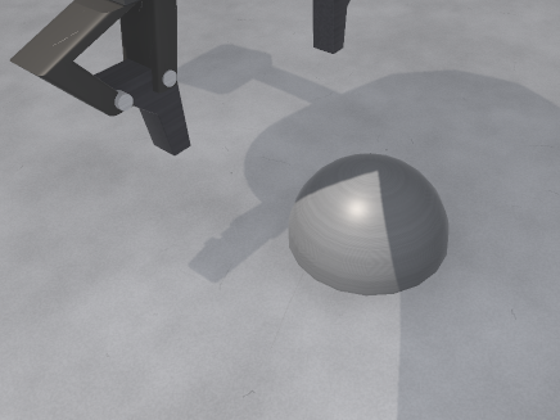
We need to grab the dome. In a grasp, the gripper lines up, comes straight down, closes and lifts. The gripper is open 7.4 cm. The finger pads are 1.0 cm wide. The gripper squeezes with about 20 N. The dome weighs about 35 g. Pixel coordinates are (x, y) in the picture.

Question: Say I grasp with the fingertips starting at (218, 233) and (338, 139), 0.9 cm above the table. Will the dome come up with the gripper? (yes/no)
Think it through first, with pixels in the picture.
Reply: Way in: clear.
Between the pads: nothing. They close 0.4 cm to the side of it.
Answer: no
